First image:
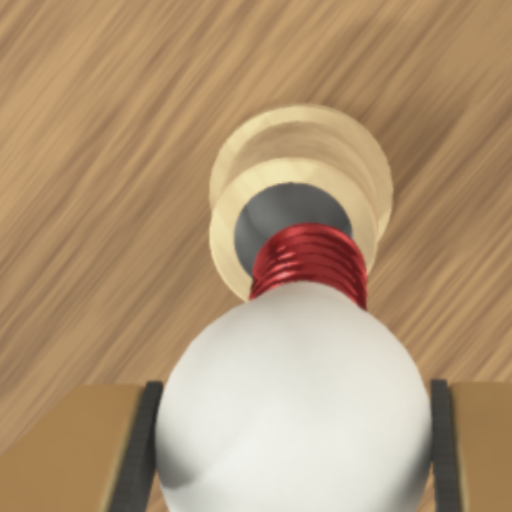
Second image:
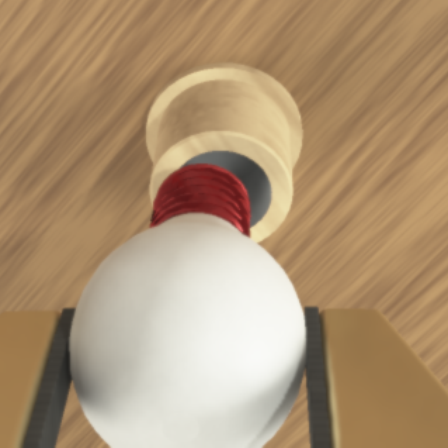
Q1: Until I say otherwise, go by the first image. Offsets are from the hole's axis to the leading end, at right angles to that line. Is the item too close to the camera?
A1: No.
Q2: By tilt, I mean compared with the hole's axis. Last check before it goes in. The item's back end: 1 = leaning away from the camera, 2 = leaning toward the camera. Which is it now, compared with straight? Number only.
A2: 1
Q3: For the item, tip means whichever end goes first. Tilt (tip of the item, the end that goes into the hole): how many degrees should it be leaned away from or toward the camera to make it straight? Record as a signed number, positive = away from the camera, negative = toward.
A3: 6°
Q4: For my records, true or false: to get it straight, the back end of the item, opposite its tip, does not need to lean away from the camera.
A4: True
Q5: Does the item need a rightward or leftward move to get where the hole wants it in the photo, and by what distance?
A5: Leftward, 2.7 mm
